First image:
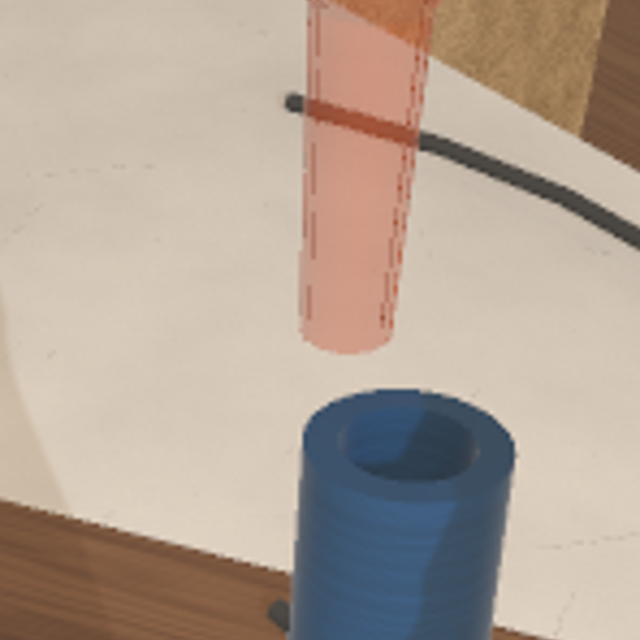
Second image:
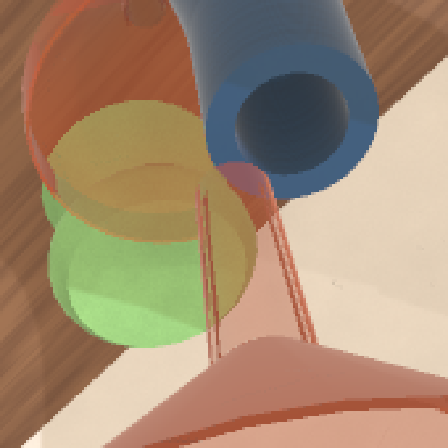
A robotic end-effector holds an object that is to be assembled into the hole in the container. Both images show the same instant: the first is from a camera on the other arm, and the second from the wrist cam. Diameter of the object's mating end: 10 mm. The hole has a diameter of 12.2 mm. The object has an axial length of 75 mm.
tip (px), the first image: [345, 330]
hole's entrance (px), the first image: [408, 444]
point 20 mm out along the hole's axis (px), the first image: [430, 237]
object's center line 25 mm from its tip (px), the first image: [367, 57]
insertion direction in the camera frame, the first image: [0.00, 0.81, 0.58]
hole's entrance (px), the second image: [291, 125]
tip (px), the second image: [233, 195]
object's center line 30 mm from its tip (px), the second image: [269, 383]
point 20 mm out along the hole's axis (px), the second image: [320, 230]
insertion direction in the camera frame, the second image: [0.00, -0.69, 0.72]
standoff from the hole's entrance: 8.3 mm
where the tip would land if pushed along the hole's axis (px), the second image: [225, 153]
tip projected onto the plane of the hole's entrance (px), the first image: [338, 412]

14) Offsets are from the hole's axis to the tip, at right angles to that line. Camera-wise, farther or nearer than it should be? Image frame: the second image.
Farther

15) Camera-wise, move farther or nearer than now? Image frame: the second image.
Nearer
